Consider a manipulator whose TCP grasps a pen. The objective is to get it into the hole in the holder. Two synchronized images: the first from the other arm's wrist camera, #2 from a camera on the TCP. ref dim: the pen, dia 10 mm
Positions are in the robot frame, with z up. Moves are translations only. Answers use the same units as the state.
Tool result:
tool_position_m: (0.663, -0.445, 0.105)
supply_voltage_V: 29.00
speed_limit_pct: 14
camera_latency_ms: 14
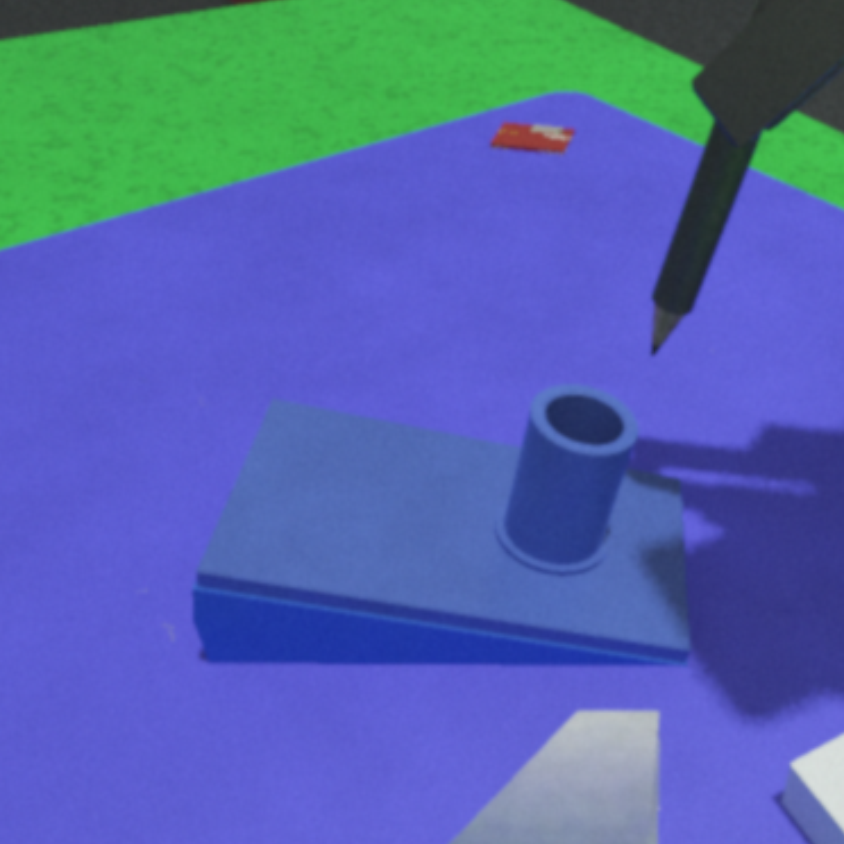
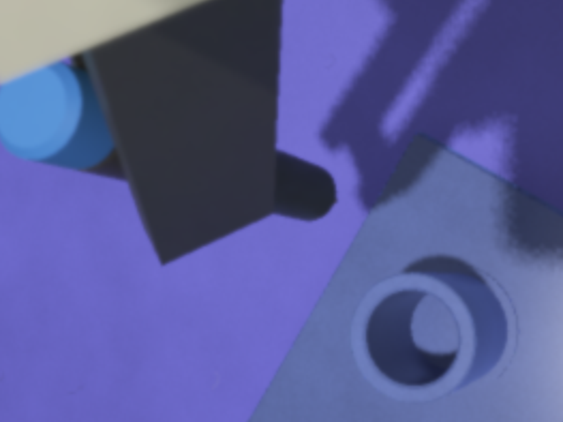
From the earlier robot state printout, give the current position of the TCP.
(0.663, -0.445, 0.105)
